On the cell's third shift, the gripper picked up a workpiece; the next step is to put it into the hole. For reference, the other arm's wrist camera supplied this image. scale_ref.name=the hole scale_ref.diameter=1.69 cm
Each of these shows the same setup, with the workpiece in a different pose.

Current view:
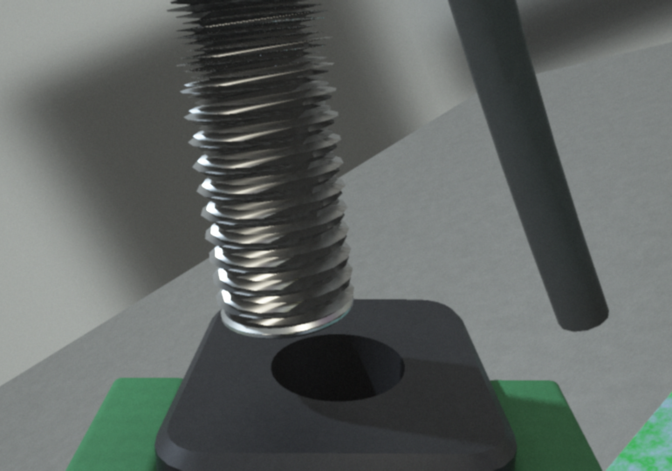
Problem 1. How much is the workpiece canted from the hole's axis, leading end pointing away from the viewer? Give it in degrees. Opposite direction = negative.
+1
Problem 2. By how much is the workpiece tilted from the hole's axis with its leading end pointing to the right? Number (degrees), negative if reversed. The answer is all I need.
+6
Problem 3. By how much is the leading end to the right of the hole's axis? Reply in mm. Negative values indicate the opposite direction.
-6
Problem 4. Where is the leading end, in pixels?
[288, 308]

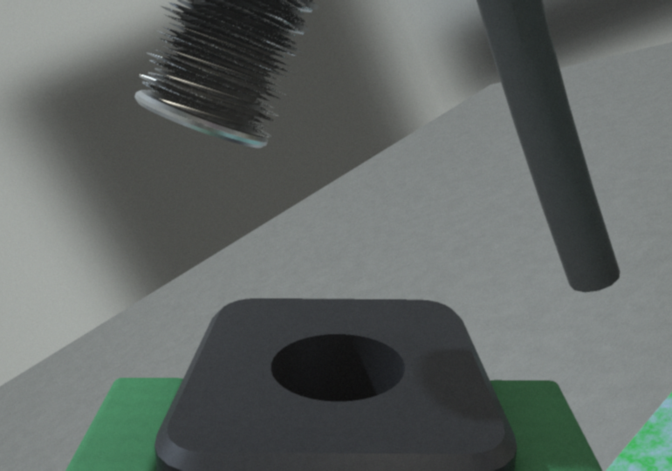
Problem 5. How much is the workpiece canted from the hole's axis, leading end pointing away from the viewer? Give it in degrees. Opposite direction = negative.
-3
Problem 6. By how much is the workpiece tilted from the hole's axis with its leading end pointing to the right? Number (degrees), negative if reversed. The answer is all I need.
-21
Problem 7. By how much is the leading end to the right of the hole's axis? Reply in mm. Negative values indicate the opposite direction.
-16
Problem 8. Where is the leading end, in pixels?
[201, 124]

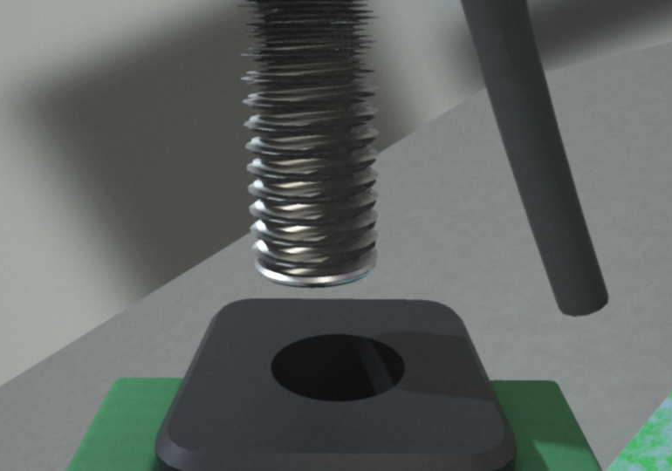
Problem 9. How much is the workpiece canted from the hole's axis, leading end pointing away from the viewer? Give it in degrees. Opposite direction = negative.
+1
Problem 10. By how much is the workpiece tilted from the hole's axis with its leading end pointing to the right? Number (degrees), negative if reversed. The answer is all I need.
+1
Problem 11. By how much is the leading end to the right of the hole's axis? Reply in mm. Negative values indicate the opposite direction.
-3
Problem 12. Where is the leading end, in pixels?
[315, 265]

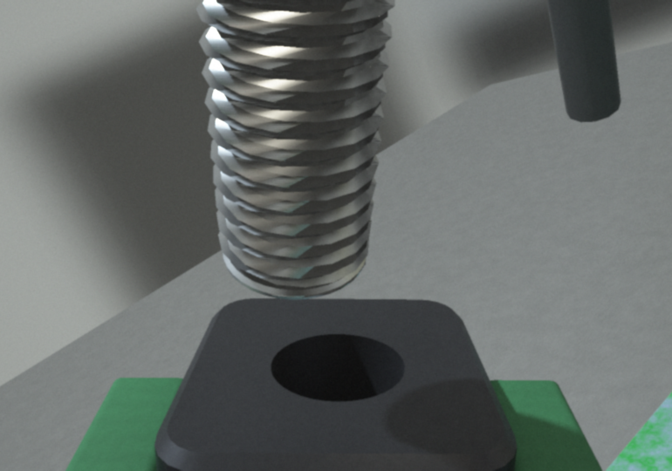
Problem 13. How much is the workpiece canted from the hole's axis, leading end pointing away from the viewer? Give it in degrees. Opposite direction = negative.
+21
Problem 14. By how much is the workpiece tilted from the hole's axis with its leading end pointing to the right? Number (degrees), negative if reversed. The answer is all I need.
-2
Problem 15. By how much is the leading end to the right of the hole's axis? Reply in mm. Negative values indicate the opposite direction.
-5
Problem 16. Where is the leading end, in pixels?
[295, 252]

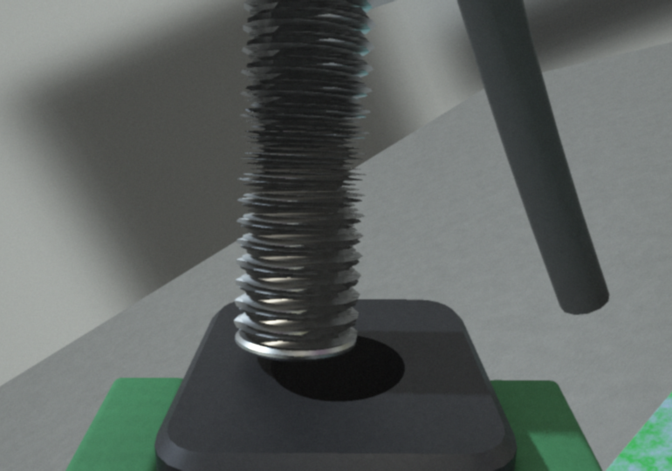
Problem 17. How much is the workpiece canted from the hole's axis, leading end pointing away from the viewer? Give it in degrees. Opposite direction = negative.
-10
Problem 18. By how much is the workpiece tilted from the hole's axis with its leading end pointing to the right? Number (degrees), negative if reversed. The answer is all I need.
-3
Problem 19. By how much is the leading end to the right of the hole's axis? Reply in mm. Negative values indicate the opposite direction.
-5
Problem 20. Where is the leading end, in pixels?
[295, 342]

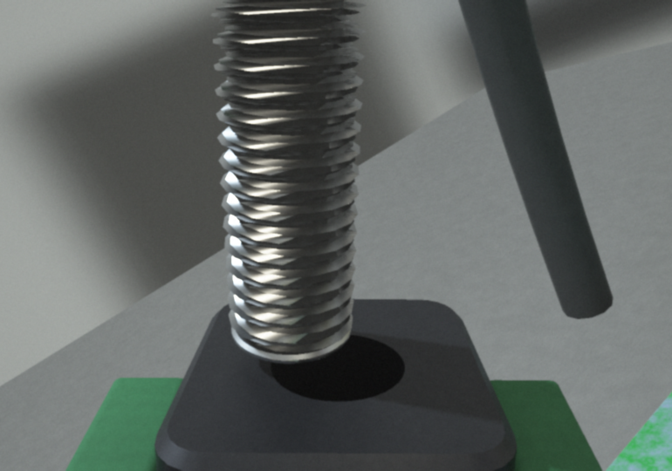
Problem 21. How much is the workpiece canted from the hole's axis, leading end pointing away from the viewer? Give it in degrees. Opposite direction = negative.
+7
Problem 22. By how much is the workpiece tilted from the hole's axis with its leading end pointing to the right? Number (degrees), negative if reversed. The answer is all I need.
-1
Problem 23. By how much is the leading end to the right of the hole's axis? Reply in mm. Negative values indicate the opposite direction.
-6
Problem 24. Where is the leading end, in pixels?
[291, 329]

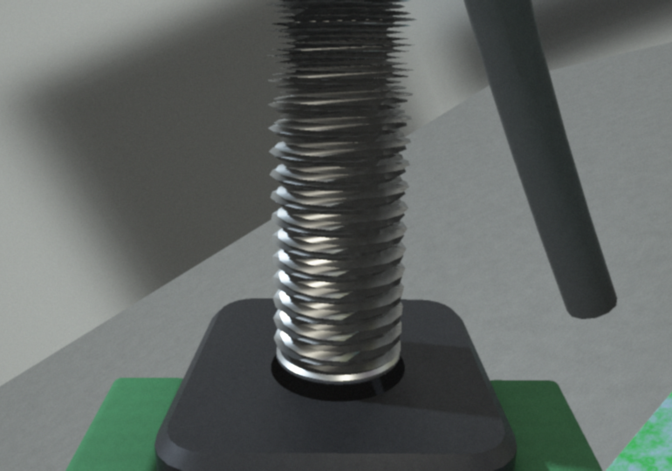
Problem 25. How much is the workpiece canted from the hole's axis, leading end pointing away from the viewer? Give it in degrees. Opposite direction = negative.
0
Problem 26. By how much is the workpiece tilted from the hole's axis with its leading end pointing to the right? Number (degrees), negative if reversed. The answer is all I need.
0
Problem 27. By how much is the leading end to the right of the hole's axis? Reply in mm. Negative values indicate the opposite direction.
0
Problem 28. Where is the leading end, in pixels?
[338, 354]
